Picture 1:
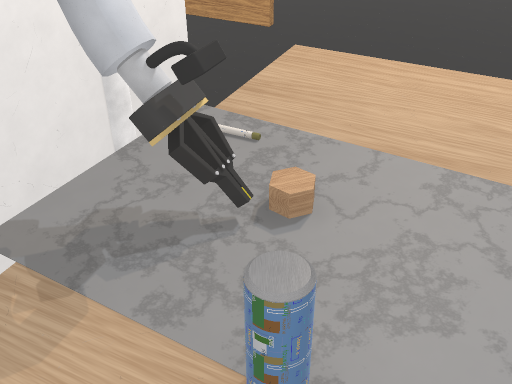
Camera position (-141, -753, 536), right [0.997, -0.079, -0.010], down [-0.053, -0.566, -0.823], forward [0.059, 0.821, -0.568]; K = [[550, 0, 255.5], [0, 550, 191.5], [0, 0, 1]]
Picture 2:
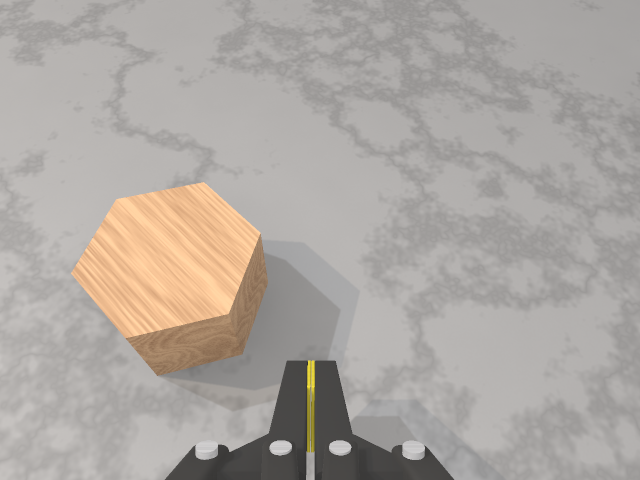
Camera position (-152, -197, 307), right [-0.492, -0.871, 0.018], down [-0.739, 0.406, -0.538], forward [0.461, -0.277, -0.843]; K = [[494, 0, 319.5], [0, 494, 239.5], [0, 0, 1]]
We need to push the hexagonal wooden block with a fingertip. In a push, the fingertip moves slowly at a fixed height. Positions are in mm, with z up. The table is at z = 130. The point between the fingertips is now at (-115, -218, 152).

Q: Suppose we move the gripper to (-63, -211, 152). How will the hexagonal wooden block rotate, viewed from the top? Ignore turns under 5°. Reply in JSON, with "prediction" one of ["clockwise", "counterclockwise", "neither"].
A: {"prediction": "counterclockwise"}

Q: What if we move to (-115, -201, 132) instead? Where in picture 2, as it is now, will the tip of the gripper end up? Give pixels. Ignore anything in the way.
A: (267, 432)

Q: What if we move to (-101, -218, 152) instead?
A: (290, 353)

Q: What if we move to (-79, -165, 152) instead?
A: (109, 371)

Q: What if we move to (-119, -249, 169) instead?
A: (409, 335)
